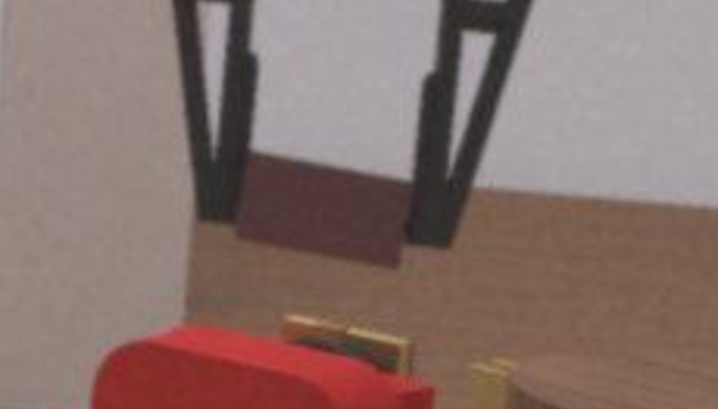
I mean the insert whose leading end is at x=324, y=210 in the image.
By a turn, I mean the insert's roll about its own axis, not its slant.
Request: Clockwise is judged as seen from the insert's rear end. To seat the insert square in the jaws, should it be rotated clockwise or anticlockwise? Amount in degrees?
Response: clockwise, 5 degrees
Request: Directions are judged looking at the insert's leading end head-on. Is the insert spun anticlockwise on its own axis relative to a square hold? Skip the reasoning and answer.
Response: no
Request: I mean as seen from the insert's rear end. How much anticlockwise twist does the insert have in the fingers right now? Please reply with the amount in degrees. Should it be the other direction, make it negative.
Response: 5
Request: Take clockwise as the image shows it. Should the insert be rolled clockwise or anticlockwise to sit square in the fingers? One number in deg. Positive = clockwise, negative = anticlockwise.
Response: -5
